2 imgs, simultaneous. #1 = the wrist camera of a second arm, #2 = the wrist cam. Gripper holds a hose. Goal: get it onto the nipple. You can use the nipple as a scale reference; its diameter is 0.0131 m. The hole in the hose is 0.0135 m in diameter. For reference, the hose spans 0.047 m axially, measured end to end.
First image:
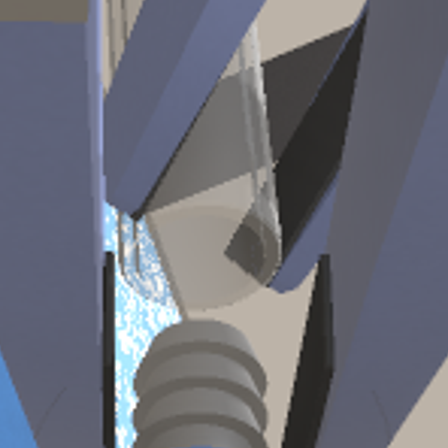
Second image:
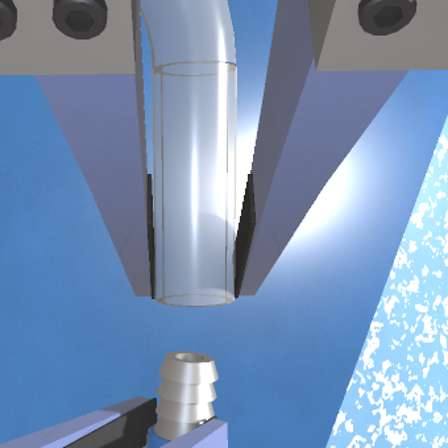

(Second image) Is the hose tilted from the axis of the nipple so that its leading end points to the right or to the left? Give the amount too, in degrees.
5° right
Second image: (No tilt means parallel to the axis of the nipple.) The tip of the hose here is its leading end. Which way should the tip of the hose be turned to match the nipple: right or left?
Left
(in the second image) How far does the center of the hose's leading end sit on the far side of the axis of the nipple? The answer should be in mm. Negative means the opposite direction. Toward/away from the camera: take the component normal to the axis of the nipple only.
-0.1
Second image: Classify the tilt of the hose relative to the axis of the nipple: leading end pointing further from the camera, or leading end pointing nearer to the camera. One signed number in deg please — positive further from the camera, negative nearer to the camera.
1
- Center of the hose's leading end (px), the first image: (200, 260)
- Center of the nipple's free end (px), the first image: (200, 353)
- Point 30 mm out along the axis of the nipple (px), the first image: (200, 143)
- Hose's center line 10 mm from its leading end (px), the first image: (194, 187)
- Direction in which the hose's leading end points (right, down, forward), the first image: [0.03, 0.87, -0.49]
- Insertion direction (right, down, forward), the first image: [-0.03, 0.84, -0.54]
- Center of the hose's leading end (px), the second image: (194, 300)
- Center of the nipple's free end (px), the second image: (189, 357)
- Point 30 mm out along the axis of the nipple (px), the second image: (202, 217)
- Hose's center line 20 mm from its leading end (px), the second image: (194, 205)
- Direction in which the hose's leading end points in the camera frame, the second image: [0.01, 0.98, 0.19]
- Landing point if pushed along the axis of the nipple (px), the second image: (189, 357)
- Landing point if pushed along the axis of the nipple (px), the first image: (200, 352)
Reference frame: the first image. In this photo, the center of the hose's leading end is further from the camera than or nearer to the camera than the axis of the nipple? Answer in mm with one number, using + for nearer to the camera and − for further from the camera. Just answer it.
0.1
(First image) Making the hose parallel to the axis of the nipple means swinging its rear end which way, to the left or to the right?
Right
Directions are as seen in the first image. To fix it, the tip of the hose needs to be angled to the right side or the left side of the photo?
It needs to be angled to the left side.
